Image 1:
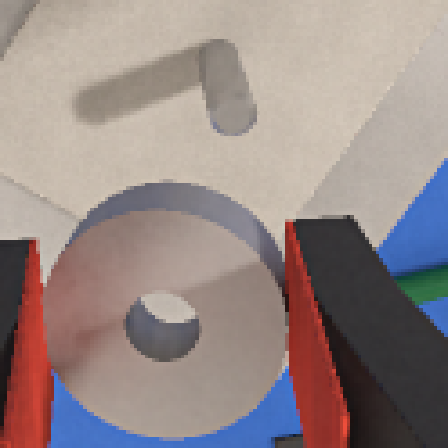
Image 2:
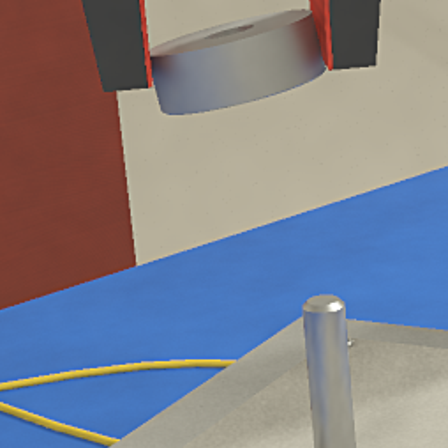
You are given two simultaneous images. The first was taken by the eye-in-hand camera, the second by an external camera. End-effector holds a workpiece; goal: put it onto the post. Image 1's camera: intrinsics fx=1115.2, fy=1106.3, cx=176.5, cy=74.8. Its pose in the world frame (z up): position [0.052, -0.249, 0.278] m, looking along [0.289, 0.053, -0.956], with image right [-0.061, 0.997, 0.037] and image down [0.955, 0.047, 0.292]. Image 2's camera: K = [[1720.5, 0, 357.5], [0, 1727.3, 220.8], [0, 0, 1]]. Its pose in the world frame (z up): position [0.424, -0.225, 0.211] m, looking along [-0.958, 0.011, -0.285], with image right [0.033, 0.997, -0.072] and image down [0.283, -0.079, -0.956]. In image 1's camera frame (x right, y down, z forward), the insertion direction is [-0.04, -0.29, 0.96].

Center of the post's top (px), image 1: (233, 115)
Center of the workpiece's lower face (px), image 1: (173, 290)
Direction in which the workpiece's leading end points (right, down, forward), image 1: [0.12, -0.23, 0.96]
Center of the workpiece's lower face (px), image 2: (244, 90)
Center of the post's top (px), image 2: (323, 300)
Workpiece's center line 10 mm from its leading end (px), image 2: (229, 36)
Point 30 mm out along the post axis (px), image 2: (310, 148)
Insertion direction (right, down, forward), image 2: [0.07, 0.96, 0.28]
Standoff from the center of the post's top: 44 mm
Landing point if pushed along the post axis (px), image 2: (265, 321)
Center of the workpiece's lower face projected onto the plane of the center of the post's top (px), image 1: (164, 166)
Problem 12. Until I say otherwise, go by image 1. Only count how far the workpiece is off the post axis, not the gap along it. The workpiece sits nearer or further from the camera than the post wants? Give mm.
Further, 7 mm.
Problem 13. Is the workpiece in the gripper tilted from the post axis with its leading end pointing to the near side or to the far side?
Far side
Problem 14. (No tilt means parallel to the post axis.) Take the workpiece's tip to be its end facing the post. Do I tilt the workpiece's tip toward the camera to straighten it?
Yes.
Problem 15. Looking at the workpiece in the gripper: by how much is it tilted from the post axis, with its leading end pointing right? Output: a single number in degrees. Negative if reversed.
9
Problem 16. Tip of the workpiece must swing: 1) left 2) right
1
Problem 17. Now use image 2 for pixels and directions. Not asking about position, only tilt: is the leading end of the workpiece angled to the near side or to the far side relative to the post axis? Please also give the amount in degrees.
Near side, 3°
